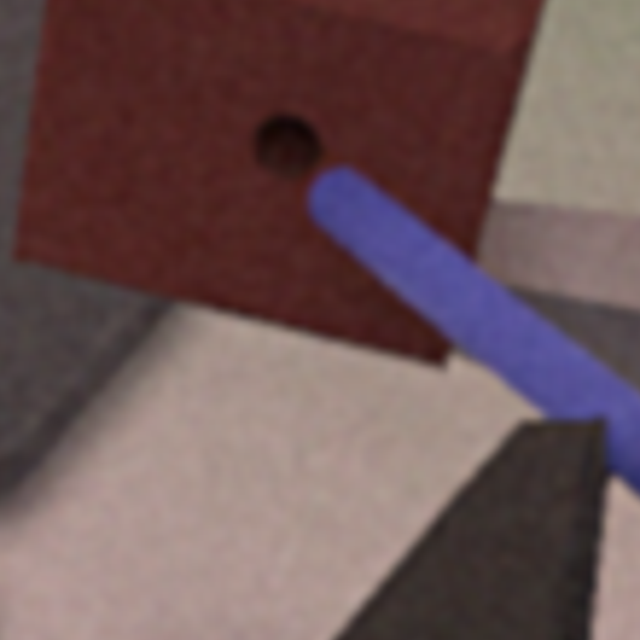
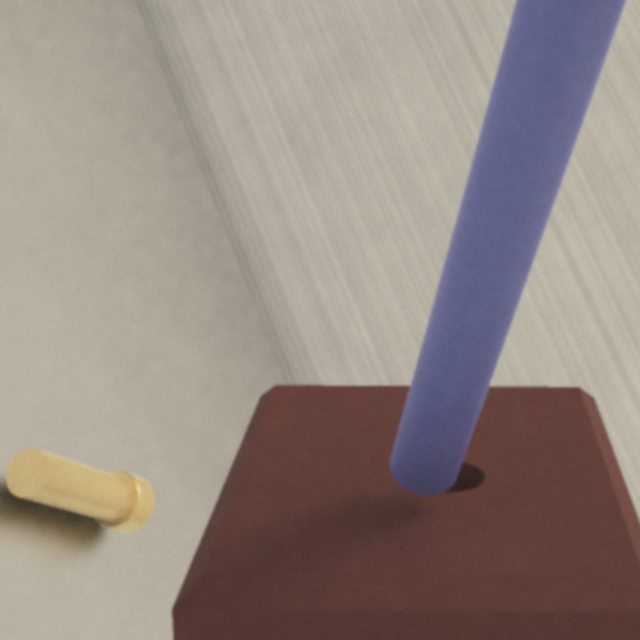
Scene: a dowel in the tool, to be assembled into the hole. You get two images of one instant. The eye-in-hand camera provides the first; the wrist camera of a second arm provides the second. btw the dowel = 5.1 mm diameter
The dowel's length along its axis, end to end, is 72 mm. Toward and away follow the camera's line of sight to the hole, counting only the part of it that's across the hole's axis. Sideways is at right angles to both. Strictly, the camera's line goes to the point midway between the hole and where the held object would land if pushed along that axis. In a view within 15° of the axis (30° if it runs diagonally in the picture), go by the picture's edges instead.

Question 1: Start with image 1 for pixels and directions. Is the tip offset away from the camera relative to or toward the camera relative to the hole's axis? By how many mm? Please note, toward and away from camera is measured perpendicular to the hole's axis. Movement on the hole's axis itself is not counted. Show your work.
Image 1: tip at (336, 197), hole at (286, 147)
Image 2: tip at (423, 469), hole at (447, 476)
Let g be the gap along the axis, d the offset away from image 1's camera, and s the offset to the right in image 1
s ≈ 5.5 mm
In image 1 it looks 1.7 mm out along the axis: 0.45 g + 0.89 d - 0.03 s = 1.7
In image 2 it looks 0.5 mm out along the axis: 0.91 g + 0.09 d - 0.4 s = 0.5
Solving: g = 2.9 mm, d = 0.6 mm
Answer: 0.6 mm away
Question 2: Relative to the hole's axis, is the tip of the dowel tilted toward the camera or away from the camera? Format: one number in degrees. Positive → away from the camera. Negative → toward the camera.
19
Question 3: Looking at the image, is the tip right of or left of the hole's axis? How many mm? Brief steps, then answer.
Tip at (336, 197), hole at (286, 147)
Gap along the axis ≈ 2.8 mm
Pushed straight in, it lands at (342, 182)
Its miss has a component of 66.0 px right
Scale that way ≈ 12.06 px/mm
Offset = 66.0 / 12.06 = 5.5 mm
Answer: 5.5 mm right
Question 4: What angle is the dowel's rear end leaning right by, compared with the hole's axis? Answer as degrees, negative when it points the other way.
29
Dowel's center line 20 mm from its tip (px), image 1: (444, 286)
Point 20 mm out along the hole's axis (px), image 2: (450, 227)
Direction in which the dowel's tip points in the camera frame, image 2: [-0.18, 0.66, 0.73]
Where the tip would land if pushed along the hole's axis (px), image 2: (423, 504)
